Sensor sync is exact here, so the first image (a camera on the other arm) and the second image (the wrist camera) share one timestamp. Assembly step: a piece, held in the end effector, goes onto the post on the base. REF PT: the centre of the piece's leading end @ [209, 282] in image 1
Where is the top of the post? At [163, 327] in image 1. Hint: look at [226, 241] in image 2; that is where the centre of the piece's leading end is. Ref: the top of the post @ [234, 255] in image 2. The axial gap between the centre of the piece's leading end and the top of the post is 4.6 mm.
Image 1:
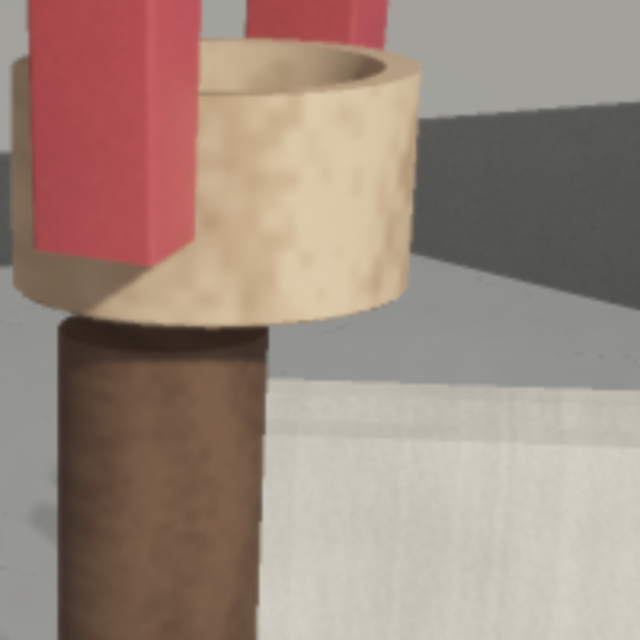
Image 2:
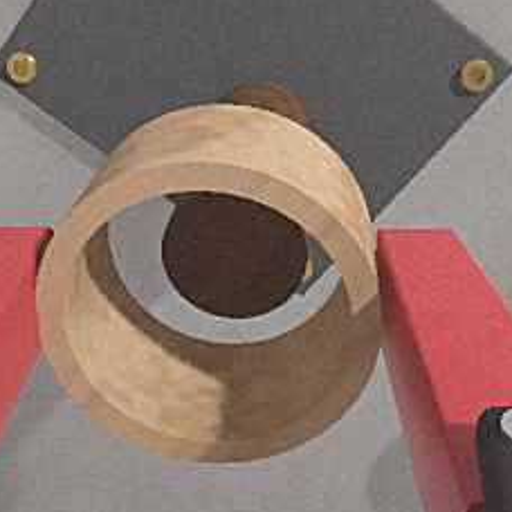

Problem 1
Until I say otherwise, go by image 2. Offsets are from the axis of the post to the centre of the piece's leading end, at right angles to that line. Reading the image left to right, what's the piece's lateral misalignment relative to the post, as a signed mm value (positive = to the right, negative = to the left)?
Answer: -1.3 mm
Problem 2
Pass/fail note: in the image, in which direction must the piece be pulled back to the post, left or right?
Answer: Right
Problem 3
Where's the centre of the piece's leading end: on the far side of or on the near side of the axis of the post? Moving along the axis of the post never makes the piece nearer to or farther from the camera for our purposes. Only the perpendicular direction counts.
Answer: Near side
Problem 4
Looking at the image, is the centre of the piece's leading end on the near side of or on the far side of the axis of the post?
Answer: Near side
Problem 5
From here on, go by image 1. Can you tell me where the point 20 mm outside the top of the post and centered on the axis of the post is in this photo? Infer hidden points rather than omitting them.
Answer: [167, 110]
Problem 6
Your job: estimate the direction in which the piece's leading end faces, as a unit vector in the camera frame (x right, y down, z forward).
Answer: [0.01, 0.90, 0.44]
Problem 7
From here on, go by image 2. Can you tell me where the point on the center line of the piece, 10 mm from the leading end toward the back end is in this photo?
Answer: [217, 279]
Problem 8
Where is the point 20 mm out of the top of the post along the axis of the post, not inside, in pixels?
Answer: [216, 337]
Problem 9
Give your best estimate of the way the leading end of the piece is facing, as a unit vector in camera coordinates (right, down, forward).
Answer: [0.07, -0.37, 0.93]
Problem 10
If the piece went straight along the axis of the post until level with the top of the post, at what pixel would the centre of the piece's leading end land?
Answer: [230, 226]
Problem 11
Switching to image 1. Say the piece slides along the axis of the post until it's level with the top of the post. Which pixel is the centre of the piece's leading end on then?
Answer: [207, 330]
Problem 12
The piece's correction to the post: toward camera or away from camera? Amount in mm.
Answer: Away from camera, 1.3 mm.
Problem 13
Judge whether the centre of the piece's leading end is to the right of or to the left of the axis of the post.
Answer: Right
